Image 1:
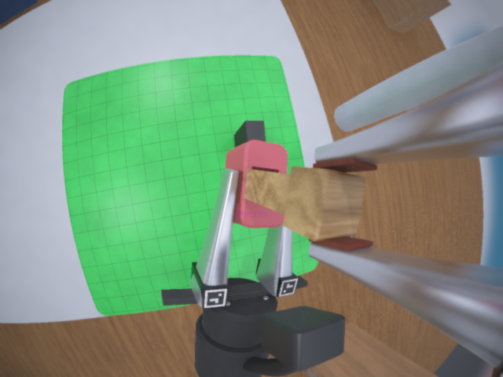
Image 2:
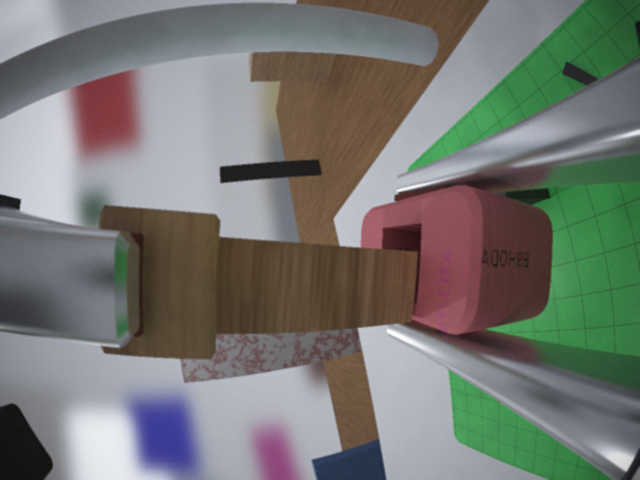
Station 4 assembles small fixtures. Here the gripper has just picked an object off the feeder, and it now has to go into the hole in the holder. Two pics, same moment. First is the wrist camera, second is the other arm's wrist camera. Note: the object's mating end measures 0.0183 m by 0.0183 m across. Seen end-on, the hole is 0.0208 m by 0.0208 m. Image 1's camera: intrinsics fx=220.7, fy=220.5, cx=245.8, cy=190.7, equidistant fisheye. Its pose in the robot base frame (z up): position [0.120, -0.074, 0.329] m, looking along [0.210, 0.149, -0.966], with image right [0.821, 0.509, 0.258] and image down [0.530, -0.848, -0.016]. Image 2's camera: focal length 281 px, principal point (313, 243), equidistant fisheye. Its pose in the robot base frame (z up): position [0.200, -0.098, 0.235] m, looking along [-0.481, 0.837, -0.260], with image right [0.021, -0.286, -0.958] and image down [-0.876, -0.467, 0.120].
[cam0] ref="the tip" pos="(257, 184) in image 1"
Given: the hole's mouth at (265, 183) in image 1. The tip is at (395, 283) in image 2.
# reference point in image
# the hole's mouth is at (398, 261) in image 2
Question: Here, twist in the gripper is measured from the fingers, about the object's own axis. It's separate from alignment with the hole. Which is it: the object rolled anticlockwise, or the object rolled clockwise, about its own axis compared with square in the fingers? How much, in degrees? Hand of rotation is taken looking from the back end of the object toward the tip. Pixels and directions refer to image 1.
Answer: 0 deg

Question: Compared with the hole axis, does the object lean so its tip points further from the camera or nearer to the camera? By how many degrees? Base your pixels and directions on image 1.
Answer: 1 deg further

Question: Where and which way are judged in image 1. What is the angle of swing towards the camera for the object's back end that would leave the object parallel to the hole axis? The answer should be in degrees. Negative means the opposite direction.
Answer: -1

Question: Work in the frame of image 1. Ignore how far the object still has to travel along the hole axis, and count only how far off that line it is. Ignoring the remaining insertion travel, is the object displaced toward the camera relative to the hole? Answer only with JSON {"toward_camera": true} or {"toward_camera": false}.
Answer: {"toward_camera": true}
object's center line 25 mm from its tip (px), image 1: (279, 190)
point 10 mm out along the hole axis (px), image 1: (273, 183)
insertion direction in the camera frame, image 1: [-0.43, 0.00, 0.90]
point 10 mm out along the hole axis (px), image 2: (368, 260)
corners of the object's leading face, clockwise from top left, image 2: (379, 253), (417, 255), (412, 317), (375, 306)
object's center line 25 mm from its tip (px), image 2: (314, 283)
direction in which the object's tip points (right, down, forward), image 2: [0.91, 0.07, 0.40]
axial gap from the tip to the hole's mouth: 1 mm
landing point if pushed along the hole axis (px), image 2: (399, 283)
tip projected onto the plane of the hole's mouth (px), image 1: (256, 184)
